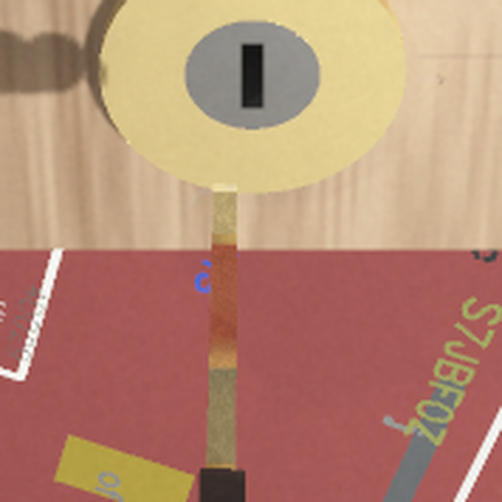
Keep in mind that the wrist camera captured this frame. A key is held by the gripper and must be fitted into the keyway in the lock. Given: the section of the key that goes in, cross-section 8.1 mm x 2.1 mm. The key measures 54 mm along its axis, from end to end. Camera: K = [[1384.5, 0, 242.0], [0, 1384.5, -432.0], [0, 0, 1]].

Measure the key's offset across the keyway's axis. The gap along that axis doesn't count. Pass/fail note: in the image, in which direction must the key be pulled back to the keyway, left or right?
Right
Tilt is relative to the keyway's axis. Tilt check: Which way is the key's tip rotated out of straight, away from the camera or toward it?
The tip is rotated 2° toward the camera.
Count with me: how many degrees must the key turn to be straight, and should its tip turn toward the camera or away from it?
2 degrees, away from the camera.
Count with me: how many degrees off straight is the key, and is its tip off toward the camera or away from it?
2 degrees, toward the camera.
